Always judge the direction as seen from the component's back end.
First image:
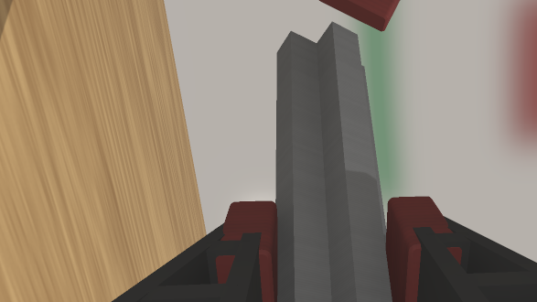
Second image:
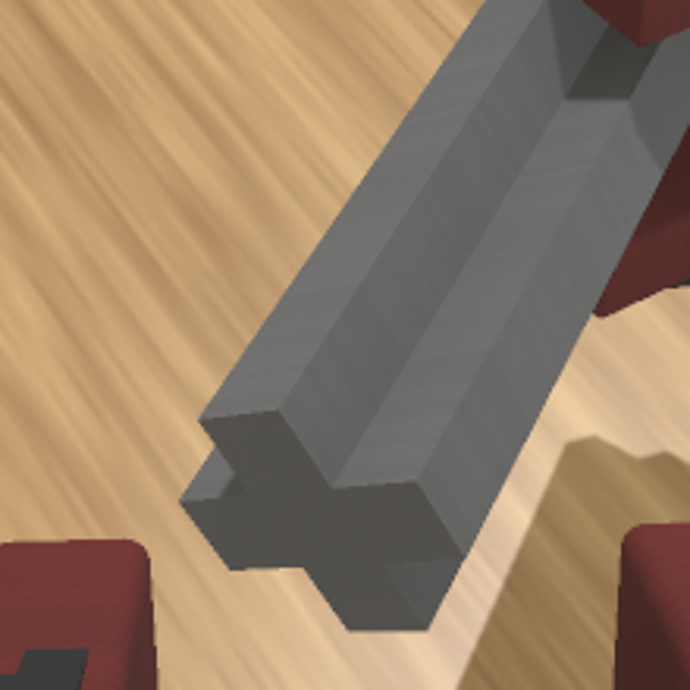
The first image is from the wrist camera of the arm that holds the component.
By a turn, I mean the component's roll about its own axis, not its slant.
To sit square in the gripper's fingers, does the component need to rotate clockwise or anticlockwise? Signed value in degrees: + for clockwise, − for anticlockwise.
-30.5
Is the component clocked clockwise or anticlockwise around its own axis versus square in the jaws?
clockwise
